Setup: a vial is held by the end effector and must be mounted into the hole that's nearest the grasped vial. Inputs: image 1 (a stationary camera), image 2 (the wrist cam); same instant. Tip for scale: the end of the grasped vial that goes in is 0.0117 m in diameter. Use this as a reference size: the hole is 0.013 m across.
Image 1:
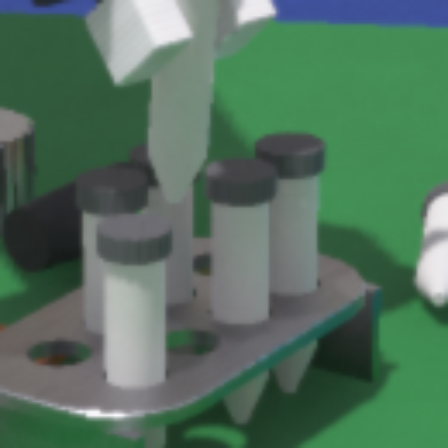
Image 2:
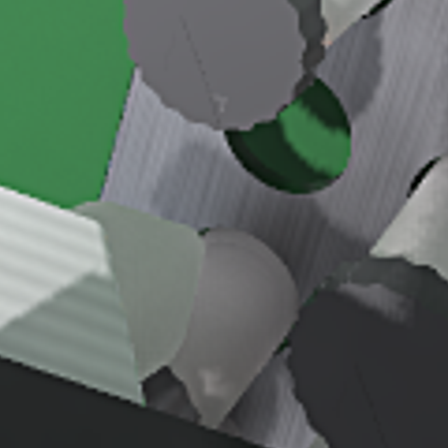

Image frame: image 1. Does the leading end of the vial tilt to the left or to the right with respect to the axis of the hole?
left
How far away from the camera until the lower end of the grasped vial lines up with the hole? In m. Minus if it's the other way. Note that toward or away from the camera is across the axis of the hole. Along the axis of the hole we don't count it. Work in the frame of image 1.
-0.0001
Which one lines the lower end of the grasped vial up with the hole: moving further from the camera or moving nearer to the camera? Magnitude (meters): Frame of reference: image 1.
nearer, 0.0001 m
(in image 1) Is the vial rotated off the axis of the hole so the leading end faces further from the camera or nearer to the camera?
further
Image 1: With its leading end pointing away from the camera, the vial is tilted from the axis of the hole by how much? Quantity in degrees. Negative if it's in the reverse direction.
6
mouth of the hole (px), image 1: [189, 342]
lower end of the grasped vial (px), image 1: [173, 200]
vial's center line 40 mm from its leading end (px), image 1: [187, 15]
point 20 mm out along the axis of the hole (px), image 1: [188, 249]
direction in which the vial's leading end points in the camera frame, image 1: [-0.07, 0.90, 0.44]
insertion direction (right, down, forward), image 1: [0.00, 0.94, 0.34]
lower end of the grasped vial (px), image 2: [188, 245]
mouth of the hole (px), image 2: [284, 126]
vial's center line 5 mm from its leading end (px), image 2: [155, 263]
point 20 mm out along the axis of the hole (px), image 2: [205, 199]
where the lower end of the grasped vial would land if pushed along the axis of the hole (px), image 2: [312, 124]
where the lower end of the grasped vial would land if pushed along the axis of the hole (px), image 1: [174, 342]
